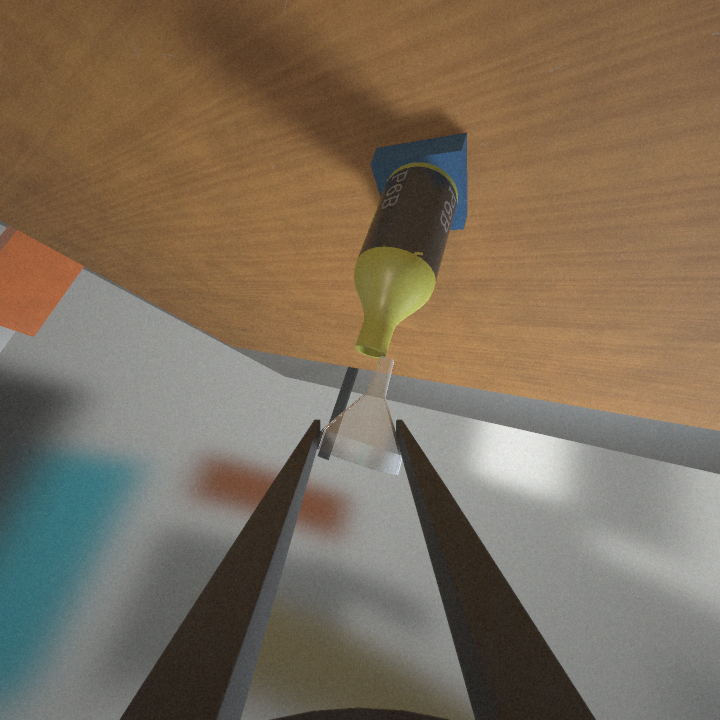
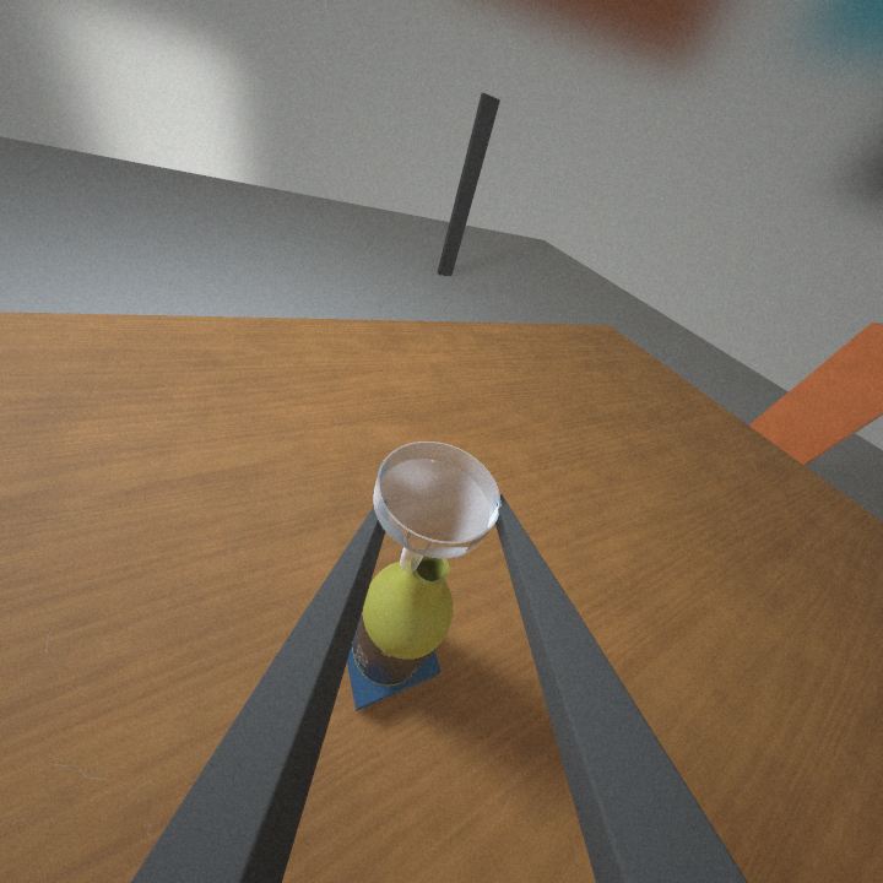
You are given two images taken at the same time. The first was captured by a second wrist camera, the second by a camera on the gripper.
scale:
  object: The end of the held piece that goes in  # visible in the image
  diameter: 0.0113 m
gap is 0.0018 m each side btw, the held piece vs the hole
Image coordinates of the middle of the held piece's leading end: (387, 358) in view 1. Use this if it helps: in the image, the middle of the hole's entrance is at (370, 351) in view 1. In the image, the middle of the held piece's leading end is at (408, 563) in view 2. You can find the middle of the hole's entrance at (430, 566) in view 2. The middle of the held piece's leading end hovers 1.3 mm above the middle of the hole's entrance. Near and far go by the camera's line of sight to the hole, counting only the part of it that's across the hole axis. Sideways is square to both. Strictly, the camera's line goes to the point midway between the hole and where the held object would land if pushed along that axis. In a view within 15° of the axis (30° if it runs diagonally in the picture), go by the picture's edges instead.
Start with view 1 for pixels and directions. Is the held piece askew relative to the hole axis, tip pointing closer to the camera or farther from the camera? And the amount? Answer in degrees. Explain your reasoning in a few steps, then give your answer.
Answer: If it were straight, the held piece would be seen about 72° from end-on
It's seen about 73° from end-on
Its back end leans 73 - 72 = 1° farther from the camera, so its tip points closer to the camera
Final answer: closer, 1°
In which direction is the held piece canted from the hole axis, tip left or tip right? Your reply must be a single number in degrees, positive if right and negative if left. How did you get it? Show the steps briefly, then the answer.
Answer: Tip at (387, 358)
50 mm back along its center line: (362, 440)
If it were straight, that would be at (362, 440)
The difference has a component of 0.2 px right
At about 1.79 px/mm, that's 0.2 / 1.79 = 0.1 mm
Its back end leans asin(0.1 / 50) = 0° that way
Final answer: 0
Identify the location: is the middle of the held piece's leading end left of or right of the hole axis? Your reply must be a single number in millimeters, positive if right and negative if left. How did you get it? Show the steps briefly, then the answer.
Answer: Tip at (387, 358), hole at (370, 351)
Gap along the axis ≈ 1.3 mm
Pushed straight in, it lands at (387, 357)
Its miss has a component of 18.2 px right
Scale that way ≈ 1.63 px/mm
Offset = 18.2 / 1.63 = 11.2 mm
Final answer: 11.2
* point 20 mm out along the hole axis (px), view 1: (360, 382)
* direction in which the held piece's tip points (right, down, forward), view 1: [0.30, -0.92, 0.26]
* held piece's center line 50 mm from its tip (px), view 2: (433, 503)
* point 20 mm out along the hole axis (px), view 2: (440, 546)
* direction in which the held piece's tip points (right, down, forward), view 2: [-0.26, 0.71, 0.66]
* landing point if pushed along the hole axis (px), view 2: (408, 564)
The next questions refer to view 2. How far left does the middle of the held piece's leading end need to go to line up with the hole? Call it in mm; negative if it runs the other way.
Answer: -10.1
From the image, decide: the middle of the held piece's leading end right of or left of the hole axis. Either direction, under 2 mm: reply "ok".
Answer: left
